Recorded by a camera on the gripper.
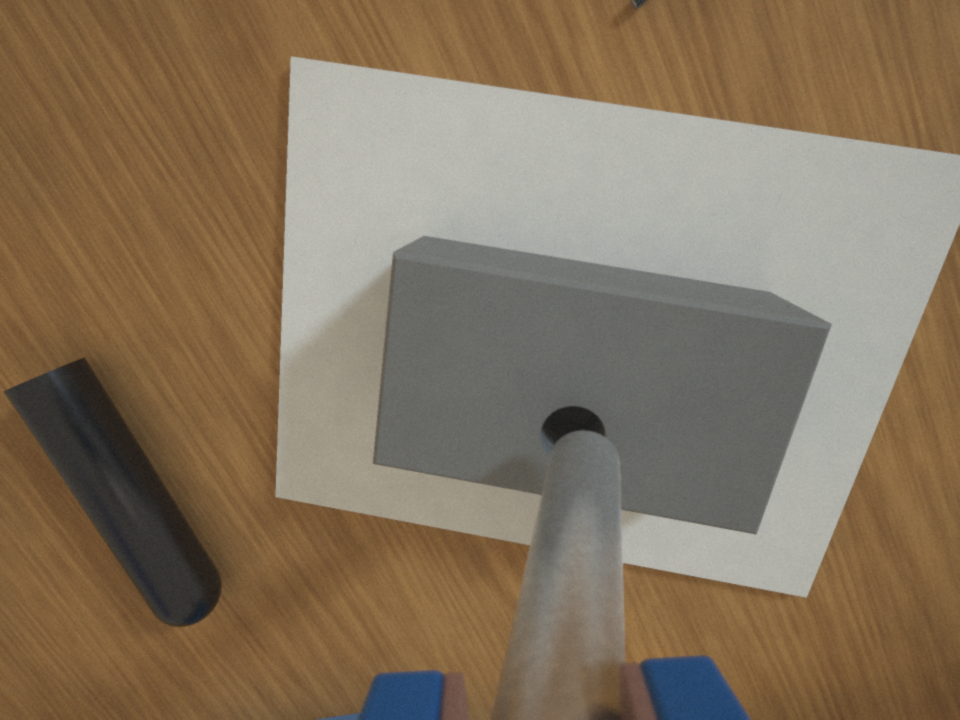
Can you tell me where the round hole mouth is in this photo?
(572, 435)
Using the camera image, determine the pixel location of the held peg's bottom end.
(584, 462)
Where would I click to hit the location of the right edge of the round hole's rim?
(605, 432)
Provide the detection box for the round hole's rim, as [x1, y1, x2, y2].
[540, 406, 605, 464]
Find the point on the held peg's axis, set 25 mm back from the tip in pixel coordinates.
(578, 523)
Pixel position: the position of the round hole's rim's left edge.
(540, 439)
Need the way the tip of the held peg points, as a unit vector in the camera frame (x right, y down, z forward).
[0.22, -0.28, 0.93]
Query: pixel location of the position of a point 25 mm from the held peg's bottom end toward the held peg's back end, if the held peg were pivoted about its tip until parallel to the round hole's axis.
(594, 527)
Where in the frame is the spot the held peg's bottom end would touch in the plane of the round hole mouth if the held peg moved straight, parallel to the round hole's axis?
(581, 441)
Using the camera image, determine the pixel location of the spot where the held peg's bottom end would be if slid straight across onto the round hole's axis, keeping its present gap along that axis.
(575, 456)
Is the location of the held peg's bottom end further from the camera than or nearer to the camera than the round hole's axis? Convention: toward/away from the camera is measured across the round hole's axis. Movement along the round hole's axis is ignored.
Further
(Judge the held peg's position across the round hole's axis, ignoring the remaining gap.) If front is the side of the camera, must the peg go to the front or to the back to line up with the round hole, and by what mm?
To the front, 2 mm.
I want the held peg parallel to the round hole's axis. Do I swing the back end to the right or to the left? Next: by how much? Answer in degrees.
Right, 6°
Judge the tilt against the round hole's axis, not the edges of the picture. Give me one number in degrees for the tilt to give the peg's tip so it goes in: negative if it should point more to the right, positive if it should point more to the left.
+6°
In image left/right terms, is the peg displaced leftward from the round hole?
No
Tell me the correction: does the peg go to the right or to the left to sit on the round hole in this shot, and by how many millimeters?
To the left, 2 millimeters
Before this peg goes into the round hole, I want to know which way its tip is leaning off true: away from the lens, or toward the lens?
Away from the lens
